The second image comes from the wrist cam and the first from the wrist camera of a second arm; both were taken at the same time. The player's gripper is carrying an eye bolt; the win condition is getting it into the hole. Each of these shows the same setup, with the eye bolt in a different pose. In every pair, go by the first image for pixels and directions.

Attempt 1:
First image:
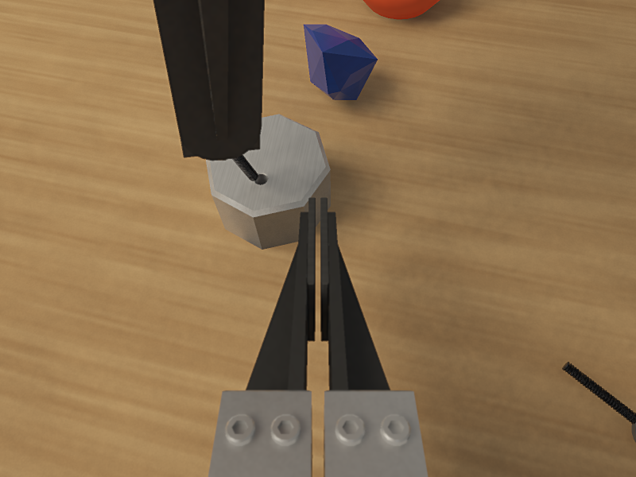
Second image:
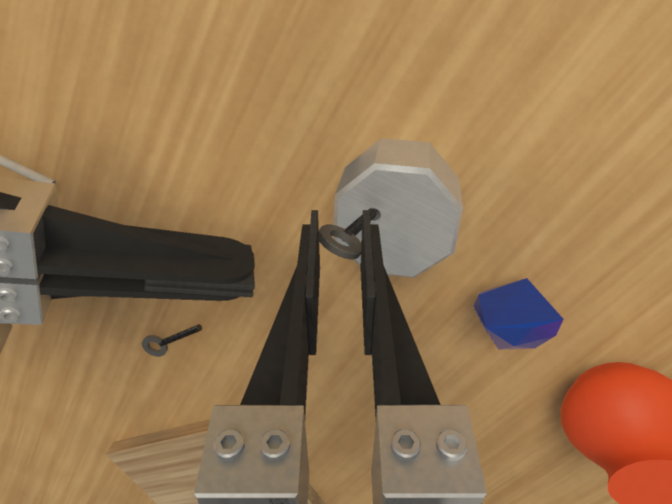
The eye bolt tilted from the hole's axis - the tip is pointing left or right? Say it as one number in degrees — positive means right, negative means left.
11.3
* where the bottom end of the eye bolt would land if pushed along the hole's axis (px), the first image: (254, 181)
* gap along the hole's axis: 3 mm

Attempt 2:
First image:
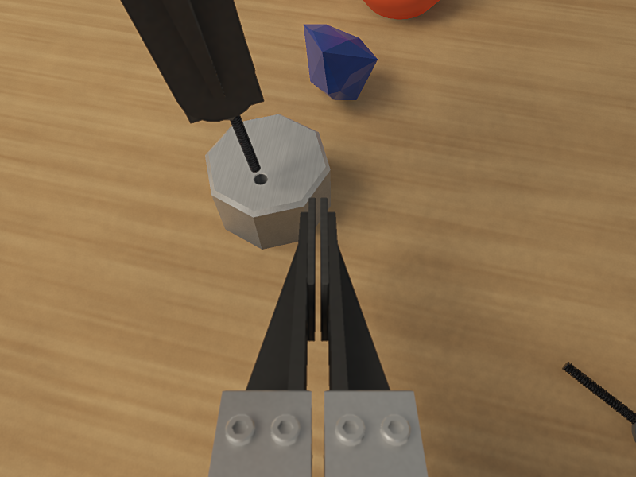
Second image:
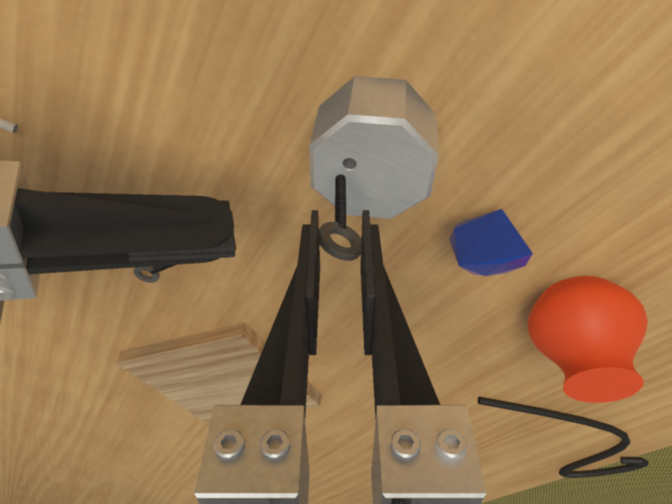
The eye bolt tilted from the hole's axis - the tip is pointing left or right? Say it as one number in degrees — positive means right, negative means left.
6.3
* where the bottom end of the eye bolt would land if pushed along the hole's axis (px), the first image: (259, 184)
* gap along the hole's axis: 10 mm
